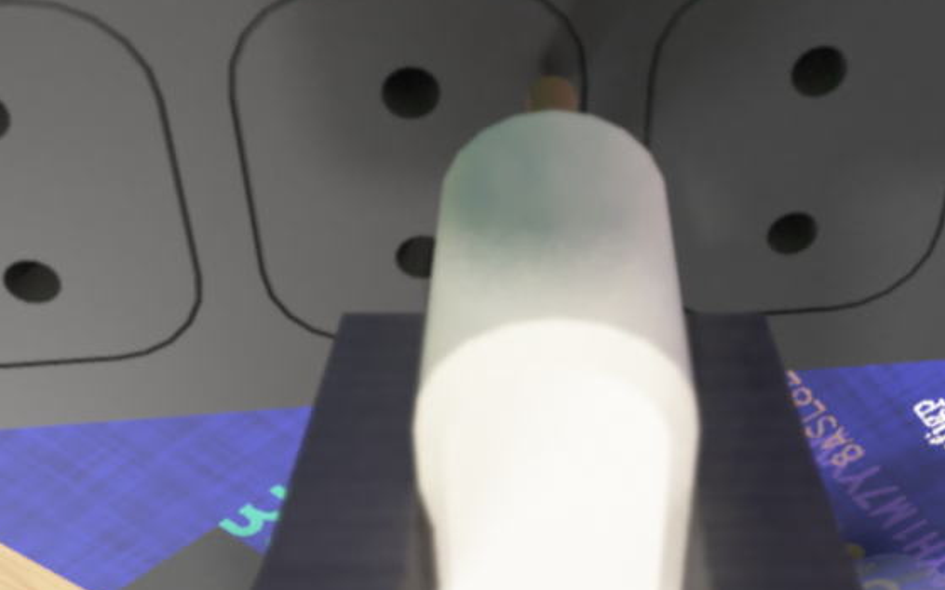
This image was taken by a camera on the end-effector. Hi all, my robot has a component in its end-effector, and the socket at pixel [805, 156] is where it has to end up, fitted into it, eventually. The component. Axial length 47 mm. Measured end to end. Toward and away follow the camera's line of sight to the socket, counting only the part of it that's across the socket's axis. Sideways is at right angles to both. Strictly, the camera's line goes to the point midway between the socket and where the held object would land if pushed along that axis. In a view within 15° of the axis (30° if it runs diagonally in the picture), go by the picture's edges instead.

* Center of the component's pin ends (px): (551, 182)
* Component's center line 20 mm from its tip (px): (552, 307)
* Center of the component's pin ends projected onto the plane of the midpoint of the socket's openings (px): (548, 171)

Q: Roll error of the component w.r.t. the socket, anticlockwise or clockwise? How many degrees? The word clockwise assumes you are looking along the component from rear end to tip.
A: 0 degrees

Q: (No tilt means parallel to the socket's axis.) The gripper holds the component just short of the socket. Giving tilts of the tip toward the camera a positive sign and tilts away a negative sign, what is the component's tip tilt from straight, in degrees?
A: -4°

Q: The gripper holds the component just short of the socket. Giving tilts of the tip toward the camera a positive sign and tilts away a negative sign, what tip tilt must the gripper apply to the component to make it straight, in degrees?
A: +4°

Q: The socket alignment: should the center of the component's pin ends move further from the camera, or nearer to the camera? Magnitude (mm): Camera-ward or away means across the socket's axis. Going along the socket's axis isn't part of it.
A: 9.1 mm further

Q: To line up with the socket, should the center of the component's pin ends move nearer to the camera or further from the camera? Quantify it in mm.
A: 9.1 mm further

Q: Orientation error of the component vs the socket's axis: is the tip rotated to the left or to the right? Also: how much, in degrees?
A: 5 degrees right

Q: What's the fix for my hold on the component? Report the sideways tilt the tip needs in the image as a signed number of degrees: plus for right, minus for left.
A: -5°

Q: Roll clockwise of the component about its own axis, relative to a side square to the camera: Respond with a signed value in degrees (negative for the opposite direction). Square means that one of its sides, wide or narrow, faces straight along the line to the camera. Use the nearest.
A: 1
